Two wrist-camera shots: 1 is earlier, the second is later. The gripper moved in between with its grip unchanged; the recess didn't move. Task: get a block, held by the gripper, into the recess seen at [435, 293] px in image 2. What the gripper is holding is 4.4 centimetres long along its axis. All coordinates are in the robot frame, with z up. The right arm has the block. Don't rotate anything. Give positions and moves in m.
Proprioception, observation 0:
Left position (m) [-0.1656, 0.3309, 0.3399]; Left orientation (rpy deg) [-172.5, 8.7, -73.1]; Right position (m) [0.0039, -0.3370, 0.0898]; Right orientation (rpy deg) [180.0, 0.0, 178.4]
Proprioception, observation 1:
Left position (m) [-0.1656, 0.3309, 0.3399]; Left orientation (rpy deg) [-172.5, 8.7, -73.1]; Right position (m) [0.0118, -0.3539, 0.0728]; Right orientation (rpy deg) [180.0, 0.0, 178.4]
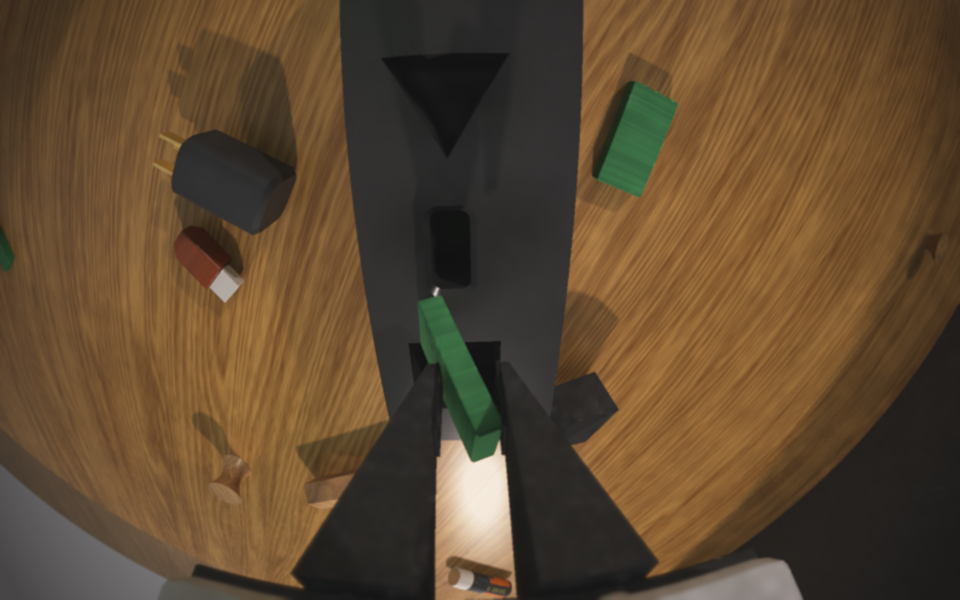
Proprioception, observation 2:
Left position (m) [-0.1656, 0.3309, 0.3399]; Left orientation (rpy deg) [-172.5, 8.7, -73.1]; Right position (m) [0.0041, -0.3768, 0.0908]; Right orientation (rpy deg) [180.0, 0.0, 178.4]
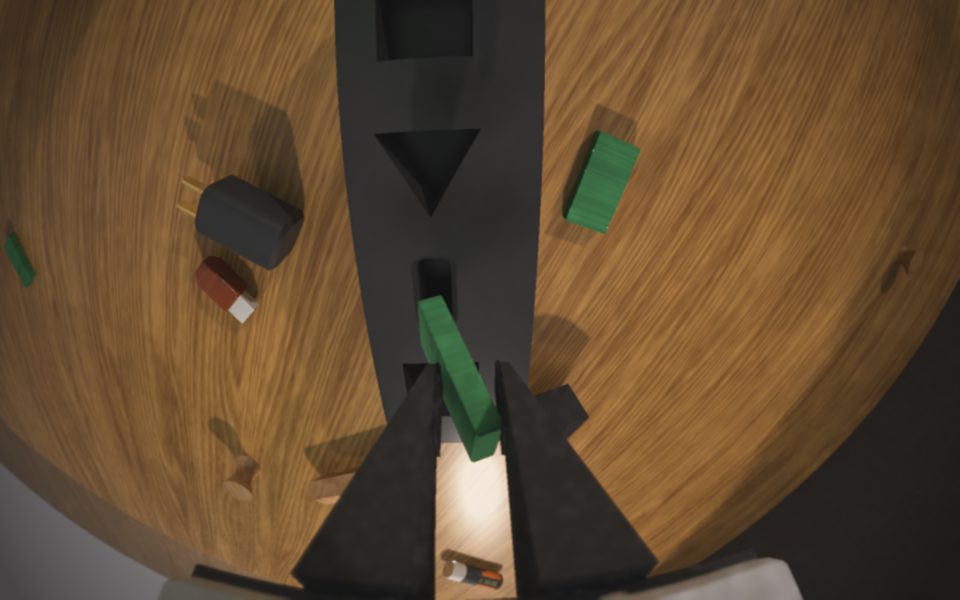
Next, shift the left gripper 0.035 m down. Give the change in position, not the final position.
[0.0000, 0.0000, -0.0350]

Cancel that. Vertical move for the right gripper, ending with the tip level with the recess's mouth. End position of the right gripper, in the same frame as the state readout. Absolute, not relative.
[0.0041, -0.3768, 0.0638]

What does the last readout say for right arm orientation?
[180.0, 0.0, 178.4]

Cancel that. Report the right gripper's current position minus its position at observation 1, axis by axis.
[-0.0077, -0.0229, 0.0180]
